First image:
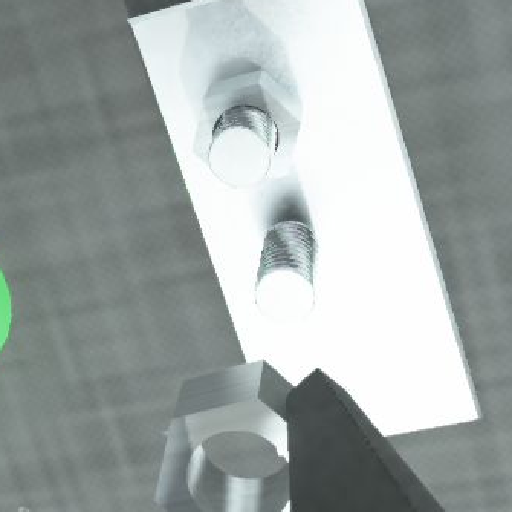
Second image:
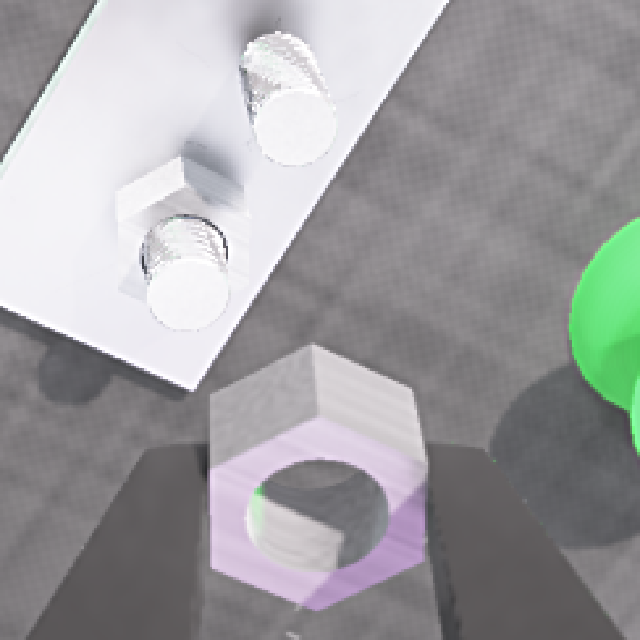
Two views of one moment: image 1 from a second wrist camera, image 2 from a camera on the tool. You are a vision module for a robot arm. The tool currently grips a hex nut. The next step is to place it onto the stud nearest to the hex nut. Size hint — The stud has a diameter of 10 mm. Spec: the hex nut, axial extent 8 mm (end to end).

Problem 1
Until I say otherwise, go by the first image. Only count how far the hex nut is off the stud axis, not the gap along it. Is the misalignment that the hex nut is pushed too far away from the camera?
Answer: No

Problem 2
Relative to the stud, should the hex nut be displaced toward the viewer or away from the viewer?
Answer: Away from the viewer

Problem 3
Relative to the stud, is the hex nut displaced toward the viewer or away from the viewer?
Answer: Toward the viewer

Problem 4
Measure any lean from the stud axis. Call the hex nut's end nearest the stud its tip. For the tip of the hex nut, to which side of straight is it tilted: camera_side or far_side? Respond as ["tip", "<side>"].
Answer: ["tip", "far_side"]

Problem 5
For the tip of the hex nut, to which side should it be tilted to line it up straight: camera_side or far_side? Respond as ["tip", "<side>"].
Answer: ["tip", "camera_side"]

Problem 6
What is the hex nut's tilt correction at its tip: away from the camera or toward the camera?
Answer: The tip needs 6° toward the camera.

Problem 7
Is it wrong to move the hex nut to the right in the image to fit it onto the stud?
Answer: No

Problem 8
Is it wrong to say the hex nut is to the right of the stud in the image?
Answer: Yes

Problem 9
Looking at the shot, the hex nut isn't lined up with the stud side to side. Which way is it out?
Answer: Left
